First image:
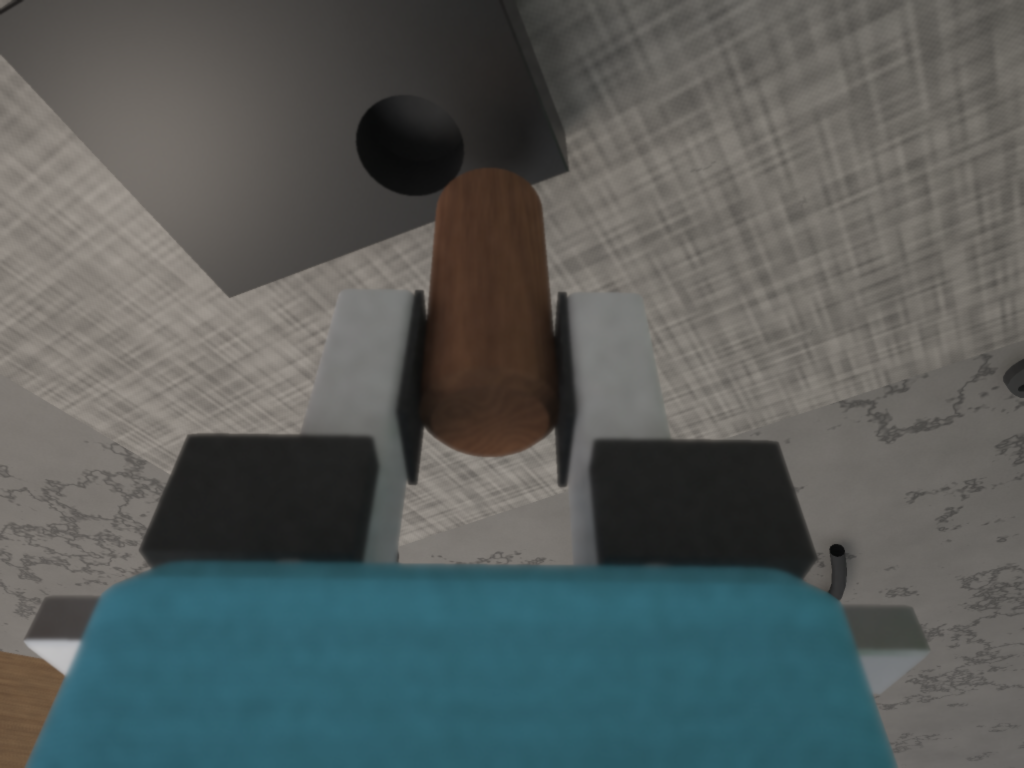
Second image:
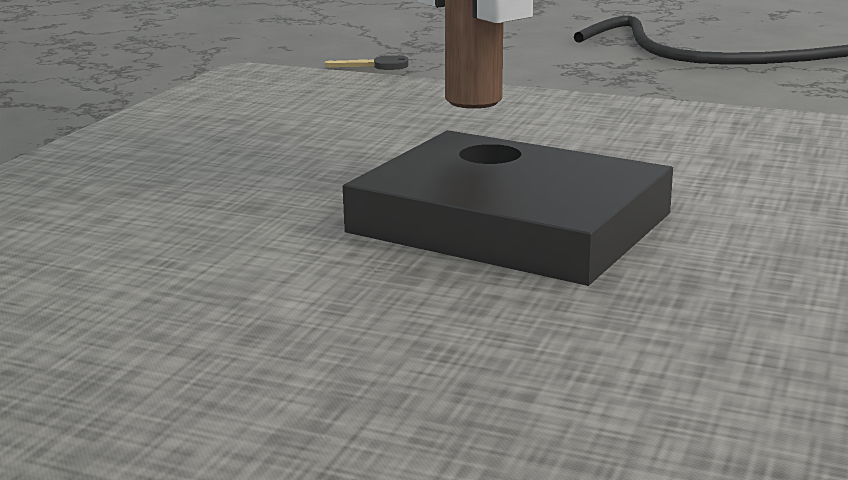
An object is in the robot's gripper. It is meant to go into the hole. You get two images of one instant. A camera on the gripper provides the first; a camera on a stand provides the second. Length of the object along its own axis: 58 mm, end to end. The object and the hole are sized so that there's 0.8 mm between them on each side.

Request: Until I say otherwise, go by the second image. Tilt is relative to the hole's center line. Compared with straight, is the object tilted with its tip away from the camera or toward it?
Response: It's tilted with its tip toward the camera.
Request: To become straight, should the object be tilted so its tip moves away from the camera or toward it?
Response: It should be tilted so its tip moves away from the camera.
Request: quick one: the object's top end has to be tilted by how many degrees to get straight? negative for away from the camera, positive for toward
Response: +2°
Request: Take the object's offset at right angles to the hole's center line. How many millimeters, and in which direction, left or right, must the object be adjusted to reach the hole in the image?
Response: 6 mm, right
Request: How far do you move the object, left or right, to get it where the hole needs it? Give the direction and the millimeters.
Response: 6 mm right
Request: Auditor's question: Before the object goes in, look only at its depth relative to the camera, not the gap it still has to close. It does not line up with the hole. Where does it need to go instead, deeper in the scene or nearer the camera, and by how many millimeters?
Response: Nearer the camera, 18 mm
